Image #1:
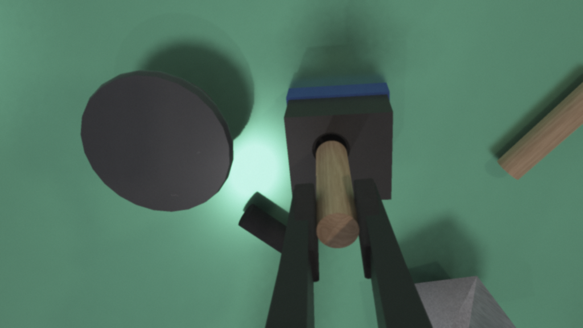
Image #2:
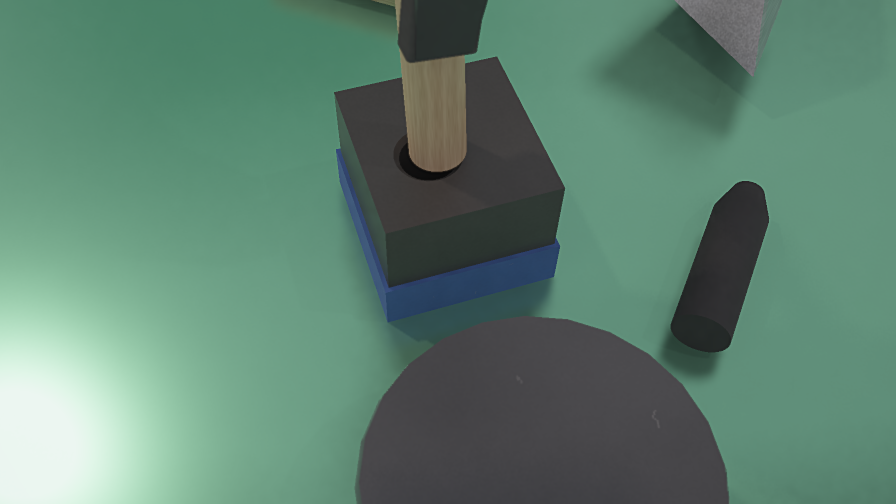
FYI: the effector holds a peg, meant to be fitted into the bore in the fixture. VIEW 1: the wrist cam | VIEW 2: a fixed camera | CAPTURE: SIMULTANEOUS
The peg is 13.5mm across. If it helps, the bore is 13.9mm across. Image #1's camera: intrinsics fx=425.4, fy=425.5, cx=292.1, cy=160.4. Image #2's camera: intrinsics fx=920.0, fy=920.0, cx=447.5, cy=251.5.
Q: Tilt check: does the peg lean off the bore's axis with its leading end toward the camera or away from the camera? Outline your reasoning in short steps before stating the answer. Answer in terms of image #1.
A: Leading end at [331, 155]
50 mm back along its center line: [336, 218]
If it were straight, that would be at [330, 223]
The difference has a component of 4.8 px toward the camera
At about 2.46 px/mm, that's 4.8 / 2.46 = 2.0 mm
Its rear end leans asin(2.0 / 50) = 2° that way, so its leading end points away from the camera
Final answer: Away
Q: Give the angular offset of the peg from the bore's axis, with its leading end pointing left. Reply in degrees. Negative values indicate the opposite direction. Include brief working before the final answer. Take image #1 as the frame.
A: Leading end at [331, 155]
50 mm back along its center line: [336, 218]
If it were straight, that would be at [330, 223]
The difference has a component of 5.9 px right
At about 3.02 px/mm, that's 5.9 / 3.02 = 2.0 mm
Its rear end leans asin(2.0 / 50) = 2° that way, so its leading end points left
Final answer: 2
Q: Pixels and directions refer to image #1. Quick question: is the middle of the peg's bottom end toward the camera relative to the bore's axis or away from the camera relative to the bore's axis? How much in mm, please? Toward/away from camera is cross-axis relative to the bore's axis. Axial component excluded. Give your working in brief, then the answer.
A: Image #1: leading end at [331, 155], bore at [330, 149]
Image #2: leading end at [437, 150], bore at [428, 154]
Let g be the gap along the axis, d the offset away from image #1's camera, and s the offset to the right in image #1
s ≈ 0.2 mm
In image #1 it looks 2.3 mm out along the axis: 0.45 g + 0.9 d = 2.3
In image #2 it looks 1.0 mm out along the axis: 0.66 g + 0.19 d + 0.73 s = 1.0
Solving: g = 0.7 mm, d = 2.2 mm
Final answer: Away, 2.2 mm
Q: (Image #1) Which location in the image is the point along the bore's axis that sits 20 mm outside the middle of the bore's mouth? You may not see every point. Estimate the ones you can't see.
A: [330, 172]
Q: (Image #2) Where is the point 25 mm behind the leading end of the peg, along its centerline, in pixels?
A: [433, 69]
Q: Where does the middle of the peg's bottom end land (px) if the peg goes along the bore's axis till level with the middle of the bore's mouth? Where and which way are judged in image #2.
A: [437, 151]
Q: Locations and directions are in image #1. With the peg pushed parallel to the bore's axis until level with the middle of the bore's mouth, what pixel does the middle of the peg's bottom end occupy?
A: [331, 154]
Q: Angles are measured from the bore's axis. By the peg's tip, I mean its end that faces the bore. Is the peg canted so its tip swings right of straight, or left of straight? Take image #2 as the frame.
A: Right
